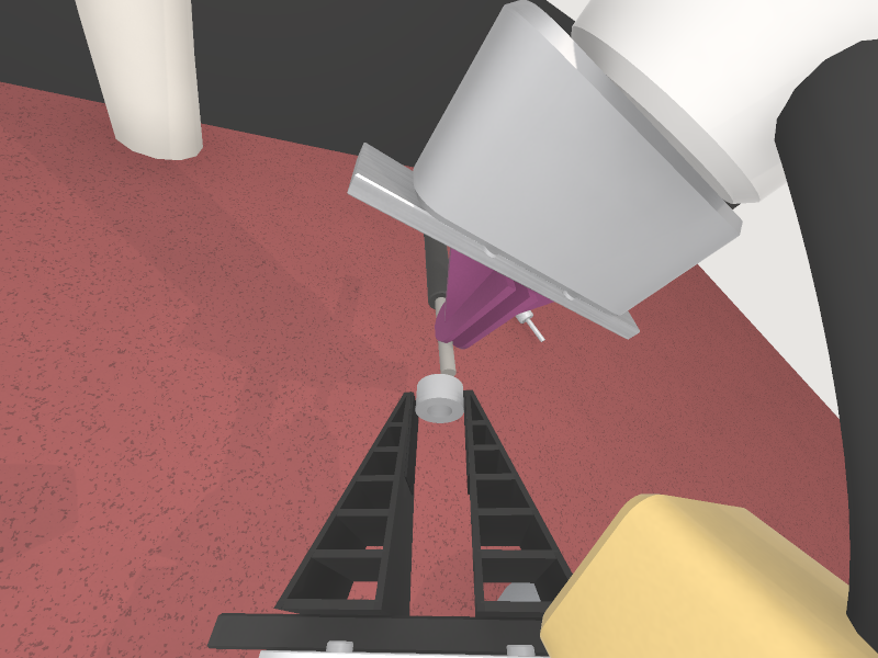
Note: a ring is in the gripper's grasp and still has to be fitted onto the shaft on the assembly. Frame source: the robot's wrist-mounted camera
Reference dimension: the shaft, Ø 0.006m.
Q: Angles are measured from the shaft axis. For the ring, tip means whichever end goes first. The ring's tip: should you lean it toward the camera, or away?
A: toward
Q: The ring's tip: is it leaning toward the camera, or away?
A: away
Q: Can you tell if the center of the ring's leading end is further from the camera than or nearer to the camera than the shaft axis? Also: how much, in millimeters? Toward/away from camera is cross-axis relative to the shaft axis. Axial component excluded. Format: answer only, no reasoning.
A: Further, 0.8 mm
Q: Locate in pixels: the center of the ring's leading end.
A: (440, 387)
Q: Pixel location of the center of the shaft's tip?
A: (448, 373)
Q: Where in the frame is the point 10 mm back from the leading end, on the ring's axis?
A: (439, 410)
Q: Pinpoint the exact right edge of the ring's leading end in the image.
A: (462, 386)
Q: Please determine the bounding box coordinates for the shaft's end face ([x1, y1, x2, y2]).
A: [440, 369, 456, 377]
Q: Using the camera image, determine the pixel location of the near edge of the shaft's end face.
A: (448, 369)
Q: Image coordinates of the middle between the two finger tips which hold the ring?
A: (439, 403)
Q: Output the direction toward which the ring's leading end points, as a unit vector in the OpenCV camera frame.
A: [0.02, -0.71, 0.70]
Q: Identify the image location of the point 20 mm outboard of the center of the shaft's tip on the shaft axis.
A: (453, 421)
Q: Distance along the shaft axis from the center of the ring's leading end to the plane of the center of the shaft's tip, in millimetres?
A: 5.2 mm
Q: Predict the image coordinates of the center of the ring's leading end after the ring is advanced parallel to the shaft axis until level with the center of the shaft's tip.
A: (439, 375)
